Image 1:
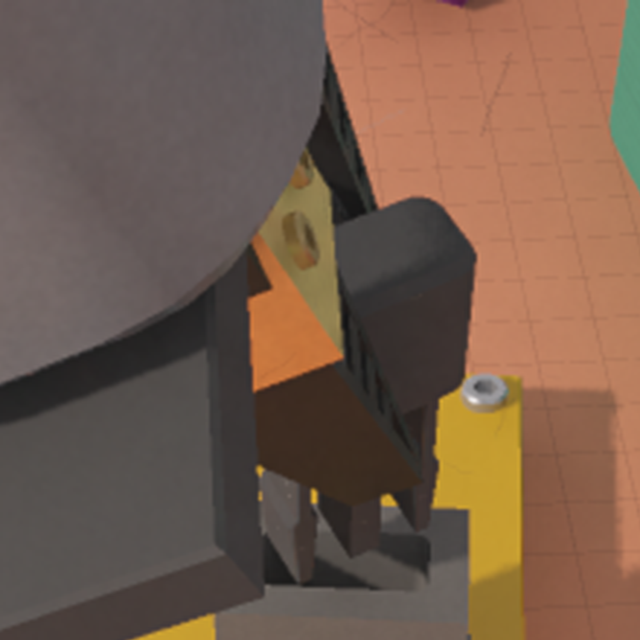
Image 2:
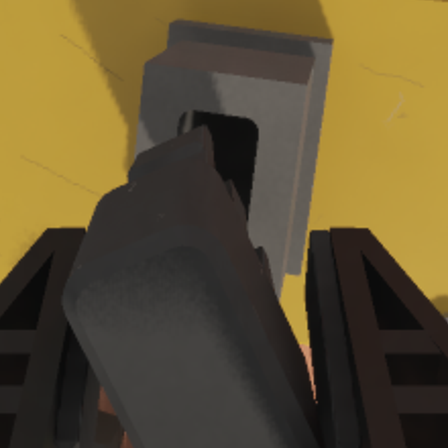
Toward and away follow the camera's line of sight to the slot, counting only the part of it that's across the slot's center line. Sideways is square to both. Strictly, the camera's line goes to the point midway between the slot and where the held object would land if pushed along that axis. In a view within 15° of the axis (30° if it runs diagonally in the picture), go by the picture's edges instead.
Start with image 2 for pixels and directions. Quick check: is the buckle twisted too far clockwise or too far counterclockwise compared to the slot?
counterclockwise
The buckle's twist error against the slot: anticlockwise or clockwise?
The twist error is anticlockwise.
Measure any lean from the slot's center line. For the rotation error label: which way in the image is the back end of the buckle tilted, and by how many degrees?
Right, 8.3°
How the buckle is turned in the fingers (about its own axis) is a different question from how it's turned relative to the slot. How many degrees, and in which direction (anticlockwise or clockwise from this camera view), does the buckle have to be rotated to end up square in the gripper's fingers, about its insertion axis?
24.4°, clockwise
